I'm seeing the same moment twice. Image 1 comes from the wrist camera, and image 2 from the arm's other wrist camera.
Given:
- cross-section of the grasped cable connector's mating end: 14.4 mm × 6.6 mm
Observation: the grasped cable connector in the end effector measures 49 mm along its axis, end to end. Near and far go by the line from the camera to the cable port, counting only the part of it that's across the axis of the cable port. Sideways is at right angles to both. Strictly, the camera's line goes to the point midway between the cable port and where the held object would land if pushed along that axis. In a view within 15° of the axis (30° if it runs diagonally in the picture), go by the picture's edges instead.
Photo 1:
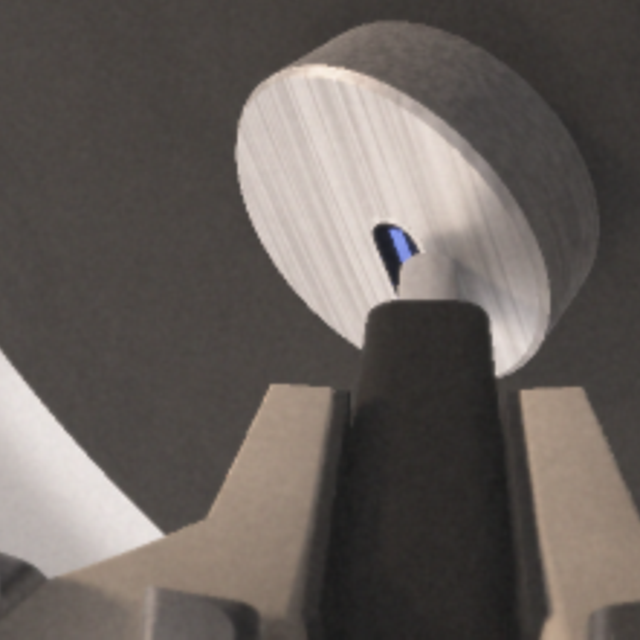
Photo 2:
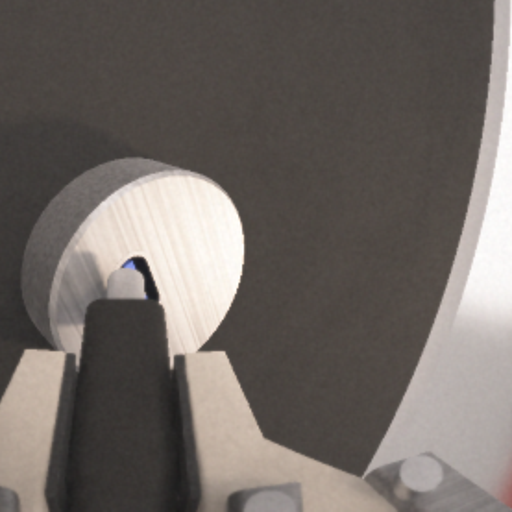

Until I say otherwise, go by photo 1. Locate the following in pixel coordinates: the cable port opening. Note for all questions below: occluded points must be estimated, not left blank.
(406, 272)
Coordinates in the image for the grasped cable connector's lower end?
(428, 300)
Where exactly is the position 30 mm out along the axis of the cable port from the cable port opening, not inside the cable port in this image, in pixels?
(233, 435)
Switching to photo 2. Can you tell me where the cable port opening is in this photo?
(139, 287)
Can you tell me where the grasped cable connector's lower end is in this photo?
(125, 298)
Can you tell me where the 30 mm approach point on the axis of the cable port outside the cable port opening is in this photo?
(254, 358)
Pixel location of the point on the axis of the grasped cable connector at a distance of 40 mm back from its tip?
(122, 489)
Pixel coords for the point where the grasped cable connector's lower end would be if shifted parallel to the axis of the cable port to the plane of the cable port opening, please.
(118, 293)
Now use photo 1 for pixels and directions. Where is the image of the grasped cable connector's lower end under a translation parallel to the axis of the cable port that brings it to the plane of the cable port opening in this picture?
(439, 288)
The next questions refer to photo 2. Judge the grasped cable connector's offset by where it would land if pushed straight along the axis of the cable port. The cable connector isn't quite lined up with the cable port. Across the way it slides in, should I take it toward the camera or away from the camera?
away
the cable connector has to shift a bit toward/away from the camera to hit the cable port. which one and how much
away, 4 mm
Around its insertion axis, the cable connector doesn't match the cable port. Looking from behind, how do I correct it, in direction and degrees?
Counter-clockwise by 18.7°
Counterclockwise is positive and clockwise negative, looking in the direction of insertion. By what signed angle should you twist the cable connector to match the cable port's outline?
+18.7°
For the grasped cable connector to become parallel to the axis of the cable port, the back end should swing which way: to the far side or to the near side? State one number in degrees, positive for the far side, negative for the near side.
18.3
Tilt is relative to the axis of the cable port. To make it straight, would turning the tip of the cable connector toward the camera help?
Yes
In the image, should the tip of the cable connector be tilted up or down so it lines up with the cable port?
down
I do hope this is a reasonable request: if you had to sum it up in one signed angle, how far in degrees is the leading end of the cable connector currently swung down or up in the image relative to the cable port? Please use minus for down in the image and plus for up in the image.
+29.6°
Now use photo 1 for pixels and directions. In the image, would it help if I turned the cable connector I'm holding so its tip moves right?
Yes
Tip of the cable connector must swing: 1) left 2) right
2
